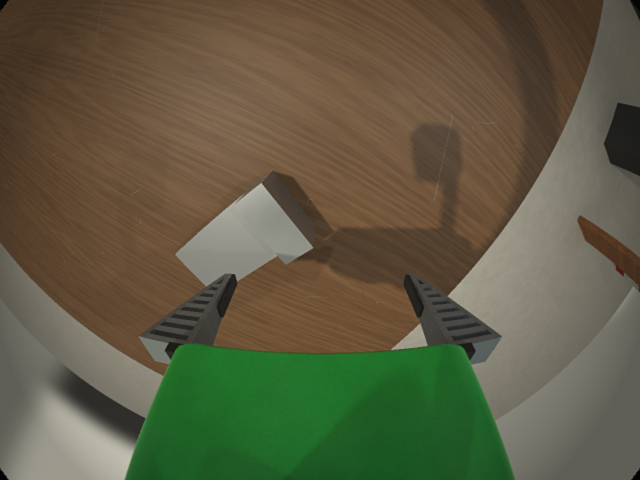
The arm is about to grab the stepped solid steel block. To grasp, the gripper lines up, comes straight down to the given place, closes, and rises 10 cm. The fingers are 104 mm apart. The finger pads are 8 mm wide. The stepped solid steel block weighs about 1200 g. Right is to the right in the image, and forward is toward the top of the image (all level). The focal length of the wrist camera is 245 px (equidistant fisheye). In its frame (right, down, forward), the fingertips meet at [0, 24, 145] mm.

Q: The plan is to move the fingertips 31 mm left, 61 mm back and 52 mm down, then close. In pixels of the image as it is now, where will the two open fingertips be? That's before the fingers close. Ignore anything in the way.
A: [233, 296] and [343, 298]

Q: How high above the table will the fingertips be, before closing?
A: 25 mm

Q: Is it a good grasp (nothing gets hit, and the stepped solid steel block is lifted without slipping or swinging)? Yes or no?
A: No

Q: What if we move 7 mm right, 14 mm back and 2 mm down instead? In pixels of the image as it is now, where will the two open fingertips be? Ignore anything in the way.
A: [252, 293] and [409, 292]
